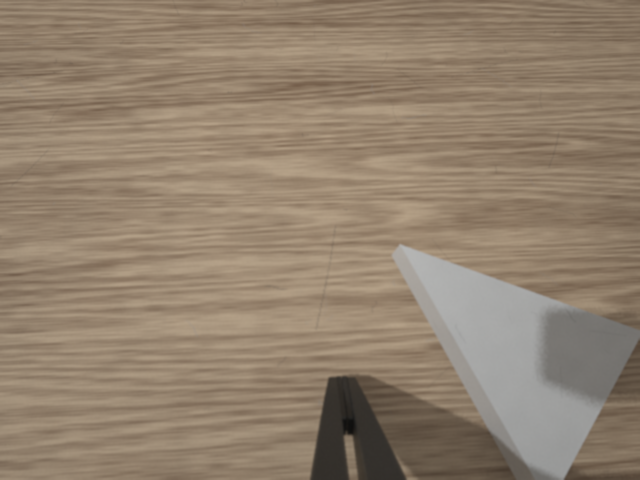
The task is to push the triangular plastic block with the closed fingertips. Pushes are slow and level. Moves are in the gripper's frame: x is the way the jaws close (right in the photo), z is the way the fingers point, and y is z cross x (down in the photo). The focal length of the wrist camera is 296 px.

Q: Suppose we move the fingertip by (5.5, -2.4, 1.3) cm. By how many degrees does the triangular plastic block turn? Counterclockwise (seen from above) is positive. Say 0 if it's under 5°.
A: -20

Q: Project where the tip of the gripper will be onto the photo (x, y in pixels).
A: (464, 314)

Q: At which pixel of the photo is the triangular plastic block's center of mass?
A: (512, 348)

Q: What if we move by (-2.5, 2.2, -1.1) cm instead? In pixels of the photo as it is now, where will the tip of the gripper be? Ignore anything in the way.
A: (275, 454)
